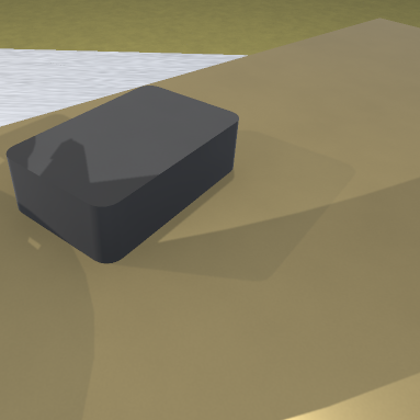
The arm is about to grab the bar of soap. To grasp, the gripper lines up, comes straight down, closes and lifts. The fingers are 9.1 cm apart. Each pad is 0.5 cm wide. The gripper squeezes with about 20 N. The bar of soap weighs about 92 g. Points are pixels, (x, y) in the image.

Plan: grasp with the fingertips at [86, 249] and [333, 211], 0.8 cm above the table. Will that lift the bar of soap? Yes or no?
No
